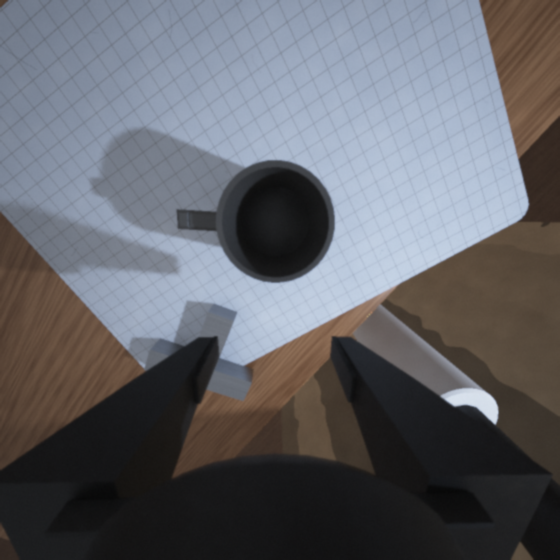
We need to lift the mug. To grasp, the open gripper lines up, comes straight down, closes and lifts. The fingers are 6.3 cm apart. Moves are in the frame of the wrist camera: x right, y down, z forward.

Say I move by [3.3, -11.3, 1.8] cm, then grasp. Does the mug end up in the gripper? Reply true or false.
false

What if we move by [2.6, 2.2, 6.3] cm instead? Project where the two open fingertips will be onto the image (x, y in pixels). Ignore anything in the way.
[270, 349] and [344, 349]

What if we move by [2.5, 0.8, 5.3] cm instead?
[268, 336] and [346, 336]

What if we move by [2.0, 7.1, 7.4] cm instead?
[264, 400] and [333, 399]

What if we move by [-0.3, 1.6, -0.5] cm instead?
[210, 378] and [327, 378]
